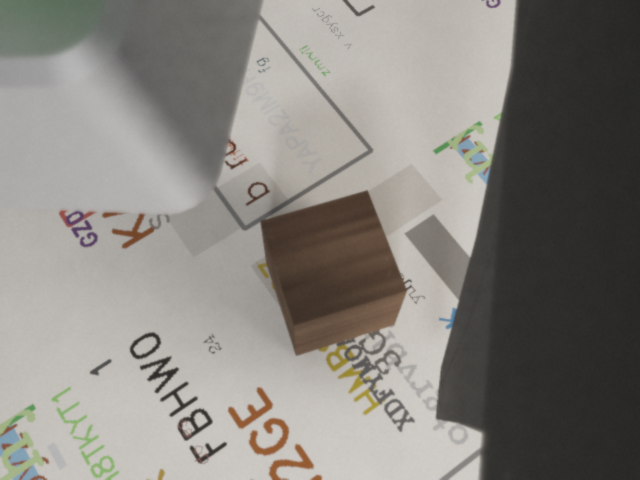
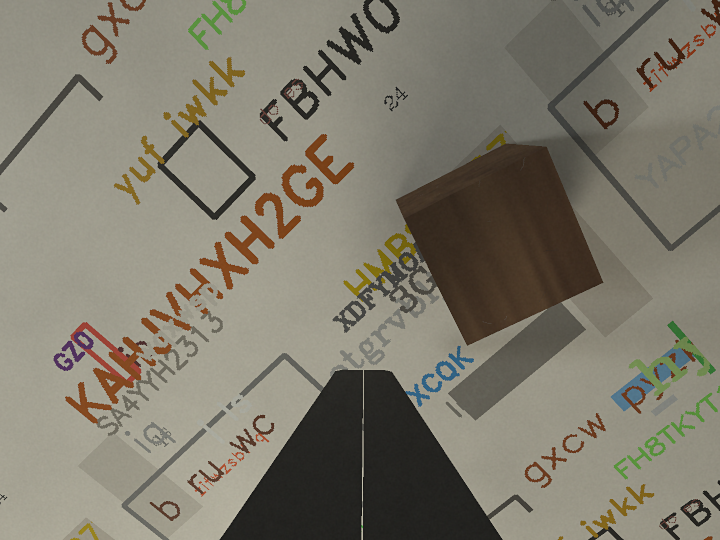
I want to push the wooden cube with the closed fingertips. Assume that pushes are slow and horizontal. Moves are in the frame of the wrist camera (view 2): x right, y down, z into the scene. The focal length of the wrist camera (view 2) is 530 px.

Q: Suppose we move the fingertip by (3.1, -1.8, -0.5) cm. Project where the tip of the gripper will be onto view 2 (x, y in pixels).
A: (497, 302)

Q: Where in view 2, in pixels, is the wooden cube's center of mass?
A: (488, 236)

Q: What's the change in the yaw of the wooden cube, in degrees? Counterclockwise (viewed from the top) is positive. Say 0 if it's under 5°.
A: 27

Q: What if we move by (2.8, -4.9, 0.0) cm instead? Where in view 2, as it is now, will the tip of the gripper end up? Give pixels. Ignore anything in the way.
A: (479, 169)
